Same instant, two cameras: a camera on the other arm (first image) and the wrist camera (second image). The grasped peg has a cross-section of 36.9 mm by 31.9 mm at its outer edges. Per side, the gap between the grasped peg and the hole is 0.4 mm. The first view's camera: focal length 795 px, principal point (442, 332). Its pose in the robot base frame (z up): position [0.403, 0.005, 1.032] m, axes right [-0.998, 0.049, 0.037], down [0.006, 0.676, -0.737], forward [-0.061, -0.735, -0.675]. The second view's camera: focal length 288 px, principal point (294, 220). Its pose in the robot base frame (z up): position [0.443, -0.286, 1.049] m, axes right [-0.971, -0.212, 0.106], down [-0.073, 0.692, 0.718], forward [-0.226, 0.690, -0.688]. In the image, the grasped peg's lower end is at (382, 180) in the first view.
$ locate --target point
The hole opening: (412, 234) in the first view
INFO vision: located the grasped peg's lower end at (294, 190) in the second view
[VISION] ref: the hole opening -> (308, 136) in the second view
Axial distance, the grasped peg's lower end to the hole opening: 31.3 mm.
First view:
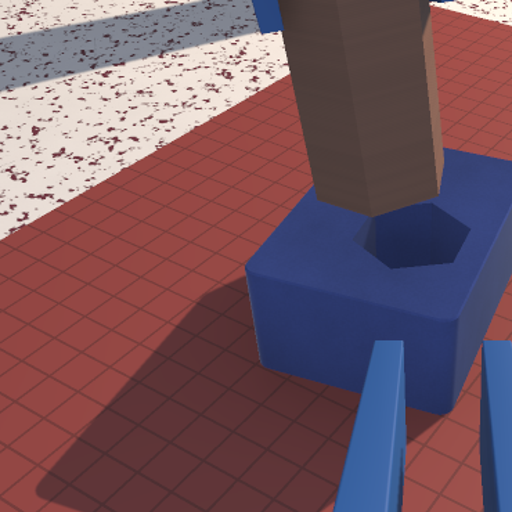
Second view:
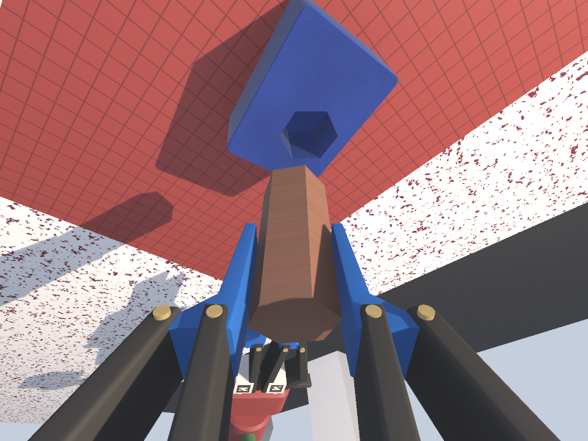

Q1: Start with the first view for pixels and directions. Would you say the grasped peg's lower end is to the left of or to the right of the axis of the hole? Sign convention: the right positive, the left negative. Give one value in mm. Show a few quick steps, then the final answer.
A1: Tip at (382, 180), hole at (412, 234)
Gap along the axis ≈ 31.3 mm
Pushed straight in, it lands at (383, 272)
Its miss has a component of 28.6 px to the left
Scale that way ≈ 3.3 px/mm
Offset = 28.6 / 3.3 = 8.7 mm
=> -8.7
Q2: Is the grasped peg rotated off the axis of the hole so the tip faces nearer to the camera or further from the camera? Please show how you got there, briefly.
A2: Tip at (382, 180)
30 mm back along its center line: (365, 71)
If it were straight, that would be at (380, 73)
The difference has a component of 2.5 px further from the camera
At about 1.8 px/mm, that's 2.5 / 1.8 = 1.4 mm
Its tail end leans asin(1.4 / 30) = 3° that way, so its tip points nearer to the camera
=> Nearer
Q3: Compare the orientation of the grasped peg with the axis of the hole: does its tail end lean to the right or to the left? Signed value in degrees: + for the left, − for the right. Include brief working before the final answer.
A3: Tip at (382, 180)
30 mm back along its center line: (365, 71)
If it were straight, that would be at (380, 73)
The difference has a component of 14.7 px to the left
At about 4.13 px/mm, that's 14.7 / 4.13 = 3.6 mm
Its tail end leans asin(3.6 / 30) = 7° that way, so its tip points to the right
=> 7
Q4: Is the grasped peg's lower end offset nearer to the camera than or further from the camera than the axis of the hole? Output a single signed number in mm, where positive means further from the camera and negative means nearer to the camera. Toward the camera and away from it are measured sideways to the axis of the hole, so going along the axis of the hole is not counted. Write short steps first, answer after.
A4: The first view: tip at (382, 180), hole at (412, 234)
The second view: tip at (294, 190), hole at (308, 136)
Let g be the gap along the axis, d the offset away from the first view's camera, and s the offset to the right in the first view
s ≈ -8.7 mm
In the first view it looks 14.1 mm out along the axis: 0.81 g + 0.58 d + 0.01 s = 14.1
In the second view it looks 27.2 mm out along the axis: 0.52 g - 0.75 d + 0.41 s = 27.2
Solving: g = 31.3 mm, d = -19.3 mm
=> -19.3
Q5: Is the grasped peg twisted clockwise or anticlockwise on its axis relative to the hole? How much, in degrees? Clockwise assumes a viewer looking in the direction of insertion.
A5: 14° anticlockwise
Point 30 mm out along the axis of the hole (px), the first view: (413, 148)
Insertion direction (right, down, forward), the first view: [-0.04, 0.74, 0.68]
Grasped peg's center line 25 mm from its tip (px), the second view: (294, 218)
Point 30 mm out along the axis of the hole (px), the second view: (316, 164)
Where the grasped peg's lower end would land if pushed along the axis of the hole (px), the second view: (289, 160)
